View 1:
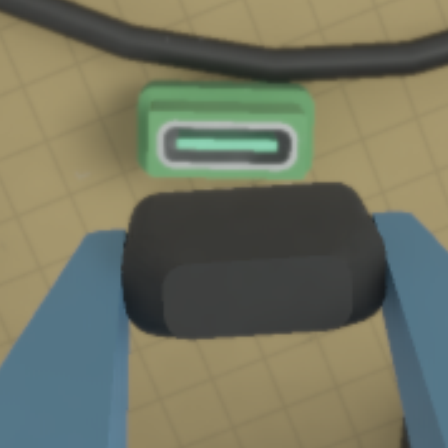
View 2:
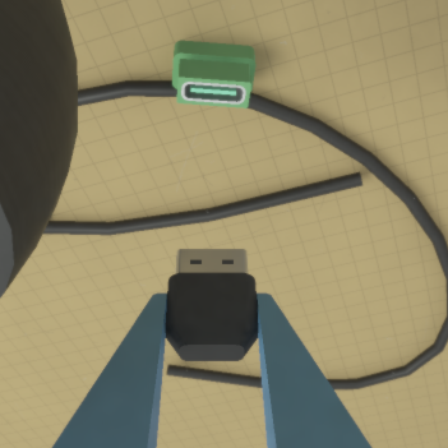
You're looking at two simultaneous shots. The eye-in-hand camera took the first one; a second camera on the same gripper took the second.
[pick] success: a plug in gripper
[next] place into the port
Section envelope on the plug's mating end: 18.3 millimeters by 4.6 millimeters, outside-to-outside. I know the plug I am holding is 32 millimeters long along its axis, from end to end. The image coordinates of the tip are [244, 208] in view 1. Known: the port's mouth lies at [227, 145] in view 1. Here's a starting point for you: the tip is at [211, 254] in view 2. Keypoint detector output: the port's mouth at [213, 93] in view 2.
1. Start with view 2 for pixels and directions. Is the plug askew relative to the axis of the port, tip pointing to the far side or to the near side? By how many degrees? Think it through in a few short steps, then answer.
If it were straight, the plug would be seen about 45° from end-on
It's seen about 45° from end-on
Its back end leans 45 - 45 = 0°
Answer: 0°
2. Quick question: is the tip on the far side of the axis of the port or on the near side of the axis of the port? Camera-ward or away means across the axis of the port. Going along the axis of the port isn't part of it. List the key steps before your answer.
Tip at [211, 254], port at [213, 93]
Gap along the axis ≈ 68.8 mm
Pushed straight in, it lands at [211, 107]
Its miss has a component of 14.7 px to the far side
Scale that way ≈ 2.63 px/mm
Offset = 14.7 / 2.63 = 5.6 mm
Answer: Far side
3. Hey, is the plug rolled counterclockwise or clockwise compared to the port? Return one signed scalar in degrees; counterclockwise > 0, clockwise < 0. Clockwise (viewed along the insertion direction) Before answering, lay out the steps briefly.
Across its tip, its midline runs from [176, 254] to [247, 254]
Matched to the port, that would run from [176, 252] to [246, 256]
So it's rolled about 5° counterclockwise
Answer: 5
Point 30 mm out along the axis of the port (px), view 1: [232, 186]
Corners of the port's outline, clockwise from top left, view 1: [163, 126], [292, 129], [290, 164], [162, 161]
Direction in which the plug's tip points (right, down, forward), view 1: [-0.04, -0.24, 0.97]
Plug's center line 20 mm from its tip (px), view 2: [211, 312]
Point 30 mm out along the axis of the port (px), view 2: [213, 148]
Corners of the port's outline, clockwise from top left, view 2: [184, 83], [243, 88], [241, 102], [183, 97]
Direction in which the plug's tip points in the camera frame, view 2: [0.00, -0.70, 0.72]
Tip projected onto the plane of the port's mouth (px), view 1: [228, 107]
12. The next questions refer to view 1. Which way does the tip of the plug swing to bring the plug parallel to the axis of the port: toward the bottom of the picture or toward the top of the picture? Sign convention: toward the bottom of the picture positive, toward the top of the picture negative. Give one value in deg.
0
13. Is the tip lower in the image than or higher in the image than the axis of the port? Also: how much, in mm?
Higher, 5.6 mm
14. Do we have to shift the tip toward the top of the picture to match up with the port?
No
